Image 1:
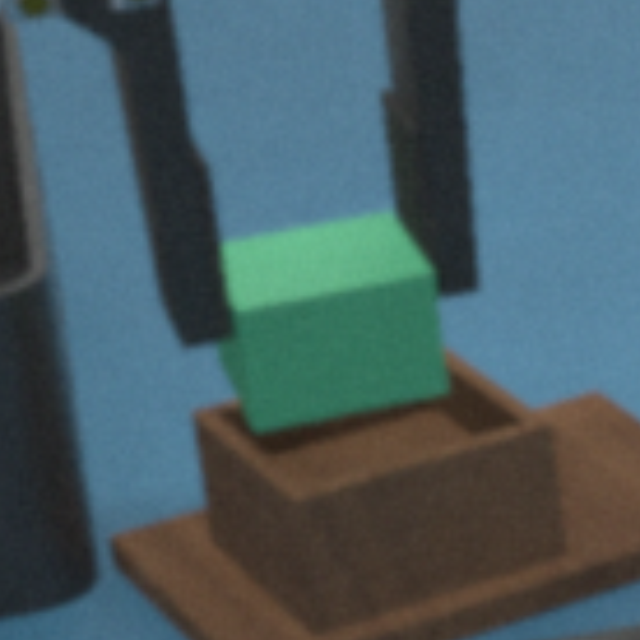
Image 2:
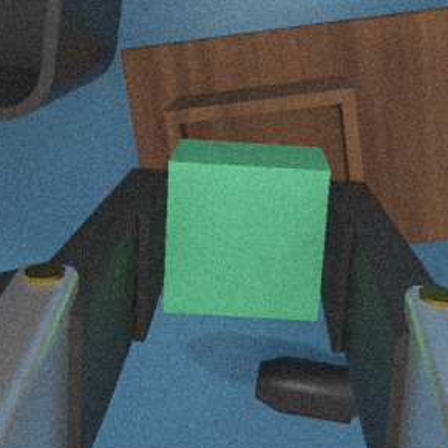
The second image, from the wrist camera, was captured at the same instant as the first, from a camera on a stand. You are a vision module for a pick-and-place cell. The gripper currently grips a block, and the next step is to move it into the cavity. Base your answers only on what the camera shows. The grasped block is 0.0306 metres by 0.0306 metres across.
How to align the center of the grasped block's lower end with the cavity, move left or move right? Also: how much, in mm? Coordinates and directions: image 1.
Right, 4.9 mm

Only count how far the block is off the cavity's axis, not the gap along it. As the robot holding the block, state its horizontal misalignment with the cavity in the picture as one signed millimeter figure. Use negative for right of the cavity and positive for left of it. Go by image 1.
+4.9 mm

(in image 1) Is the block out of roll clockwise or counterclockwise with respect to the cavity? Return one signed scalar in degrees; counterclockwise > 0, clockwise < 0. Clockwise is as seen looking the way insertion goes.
-11.0

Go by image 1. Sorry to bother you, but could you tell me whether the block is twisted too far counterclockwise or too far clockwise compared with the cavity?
Clockwise

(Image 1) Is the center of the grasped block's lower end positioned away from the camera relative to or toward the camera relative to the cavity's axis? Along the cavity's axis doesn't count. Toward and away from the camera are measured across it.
Toward

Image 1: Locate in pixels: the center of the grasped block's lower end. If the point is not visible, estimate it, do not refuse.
(332, 378)

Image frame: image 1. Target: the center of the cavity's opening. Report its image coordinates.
(369, 417)

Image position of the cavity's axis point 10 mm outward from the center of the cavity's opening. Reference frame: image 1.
(361, 360)

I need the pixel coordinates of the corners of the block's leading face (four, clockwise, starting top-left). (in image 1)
(219, 364), (406, 327), (449, 393), (254, 433)

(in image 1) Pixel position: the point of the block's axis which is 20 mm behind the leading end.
(316, 262)

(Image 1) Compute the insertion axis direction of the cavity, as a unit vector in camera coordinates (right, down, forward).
[0.05, 0.93, 0.36]

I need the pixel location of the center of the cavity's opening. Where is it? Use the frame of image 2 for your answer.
(270, 191)

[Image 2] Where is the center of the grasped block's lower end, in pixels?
(247, 210)

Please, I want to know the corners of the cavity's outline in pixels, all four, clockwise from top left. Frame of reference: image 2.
(179, 123), (341, 103), (358, 257), (203, 276)

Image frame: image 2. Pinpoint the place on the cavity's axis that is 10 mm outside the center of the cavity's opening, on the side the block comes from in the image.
(271, 204)

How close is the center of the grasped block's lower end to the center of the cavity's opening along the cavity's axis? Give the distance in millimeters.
8.8 mm

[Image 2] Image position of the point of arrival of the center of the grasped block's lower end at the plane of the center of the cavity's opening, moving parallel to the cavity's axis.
(247, 198)

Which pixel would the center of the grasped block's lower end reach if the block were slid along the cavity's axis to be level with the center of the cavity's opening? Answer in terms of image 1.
(340, 428)
